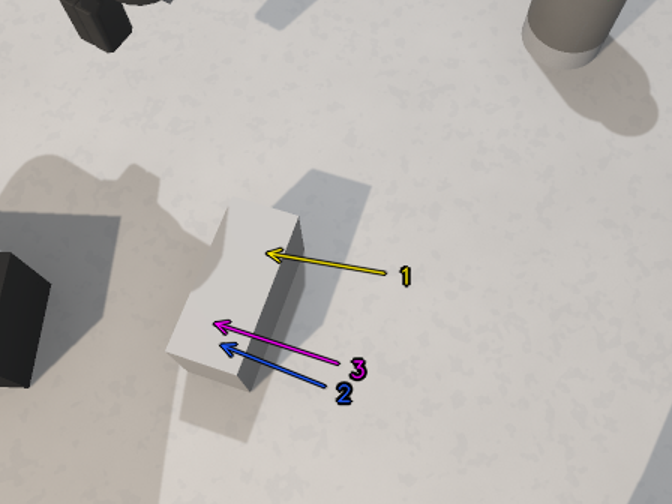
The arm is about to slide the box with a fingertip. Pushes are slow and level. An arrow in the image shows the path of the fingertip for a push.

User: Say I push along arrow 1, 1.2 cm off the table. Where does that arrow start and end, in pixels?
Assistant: From (384, 273) to (268, 253)

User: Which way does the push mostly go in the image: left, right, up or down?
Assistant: left

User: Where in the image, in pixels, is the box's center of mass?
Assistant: (241, 295)

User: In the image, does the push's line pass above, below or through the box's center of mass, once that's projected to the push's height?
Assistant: Above it

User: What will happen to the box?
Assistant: It slides, and turns counterclockwise by about 35° (seen from above).
